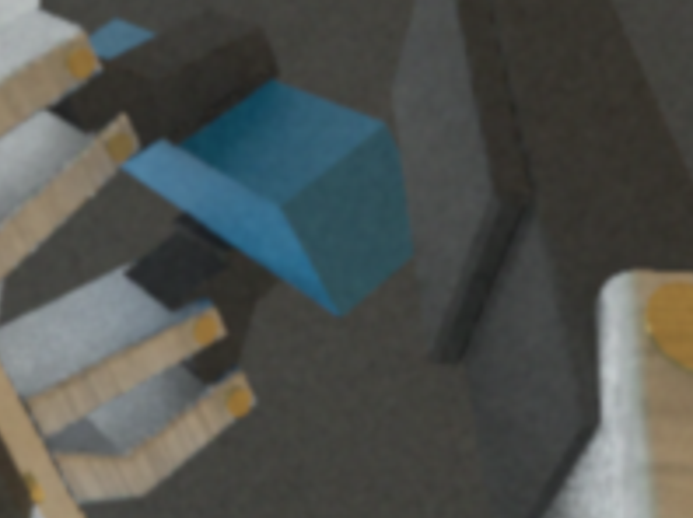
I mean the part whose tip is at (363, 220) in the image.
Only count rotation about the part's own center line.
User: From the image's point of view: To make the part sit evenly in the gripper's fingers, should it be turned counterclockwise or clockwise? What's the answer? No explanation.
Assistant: clockwise
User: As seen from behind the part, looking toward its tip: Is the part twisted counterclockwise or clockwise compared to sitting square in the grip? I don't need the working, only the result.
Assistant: clockwise
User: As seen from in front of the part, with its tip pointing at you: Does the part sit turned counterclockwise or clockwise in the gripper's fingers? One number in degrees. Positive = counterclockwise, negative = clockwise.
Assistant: 4
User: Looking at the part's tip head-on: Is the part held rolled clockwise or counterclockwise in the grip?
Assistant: counterclockwise
